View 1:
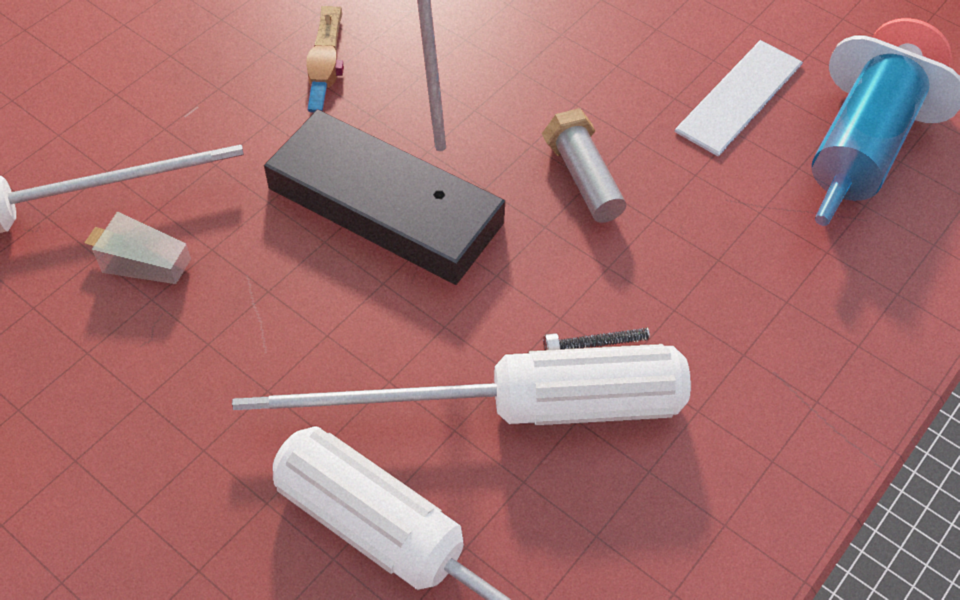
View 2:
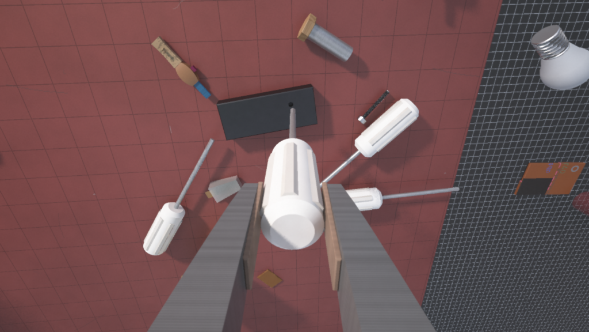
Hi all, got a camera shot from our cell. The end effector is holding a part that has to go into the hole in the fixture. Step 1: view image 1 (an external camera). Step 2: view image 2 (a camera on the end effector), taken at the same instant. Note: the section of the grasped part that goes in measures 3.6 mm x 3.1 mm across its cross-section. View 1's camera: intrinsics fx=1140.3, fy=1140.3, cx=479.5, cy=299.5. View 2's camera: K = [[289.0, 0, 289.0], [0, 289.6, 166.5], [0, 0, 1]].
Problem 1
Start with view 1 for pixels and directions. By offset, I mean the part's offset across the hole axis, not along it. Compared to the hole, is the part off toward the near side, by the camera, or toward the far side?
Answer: Toward the far side, 1.1 mm.
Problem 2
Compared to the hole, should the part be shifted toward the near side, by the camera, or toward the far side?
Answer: Toward the near side, 1.1 mm.
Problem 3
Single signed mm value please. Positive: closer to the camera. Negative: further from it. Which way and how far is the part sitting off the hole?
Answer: -1.1
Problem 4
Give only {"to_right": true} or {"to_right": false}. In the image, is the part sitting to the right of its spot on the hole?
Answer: {"to_right": true}
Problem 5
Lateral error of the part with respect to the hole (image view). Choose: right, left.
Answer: Right
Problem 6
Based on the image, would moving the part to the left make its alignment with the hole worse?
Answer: No
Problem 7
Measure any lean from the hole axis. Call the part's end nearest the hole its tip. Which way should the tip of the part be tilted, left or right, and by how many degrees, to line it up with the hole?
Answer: Left, 4 degrees
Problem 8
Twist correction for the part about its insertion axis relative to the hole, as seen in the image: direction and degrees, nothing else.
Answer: counterclockwise 11°
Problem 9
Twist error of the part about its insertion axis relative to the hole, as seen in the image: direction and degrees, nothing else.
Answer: clockwise 11°
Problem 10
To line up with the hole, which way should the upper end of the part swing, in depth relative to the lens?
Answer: Toward the lens
